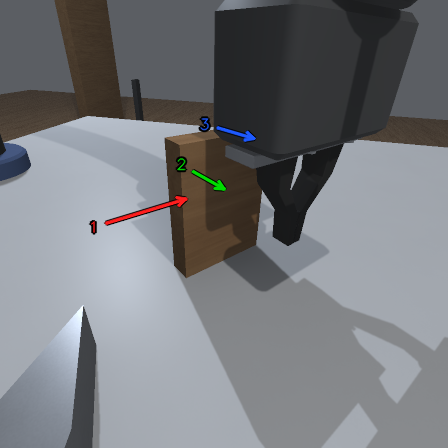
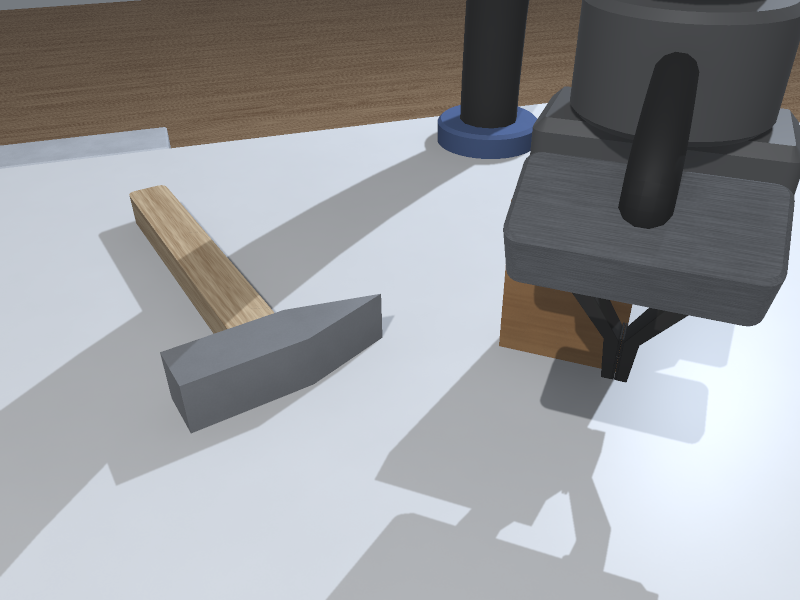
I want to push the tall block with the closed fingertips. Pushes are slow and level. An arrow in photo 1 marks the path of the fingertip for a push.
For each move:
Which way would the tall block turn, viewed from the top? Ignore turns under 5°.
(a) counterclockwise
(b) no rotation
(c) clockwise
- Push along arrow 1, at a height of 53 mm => b
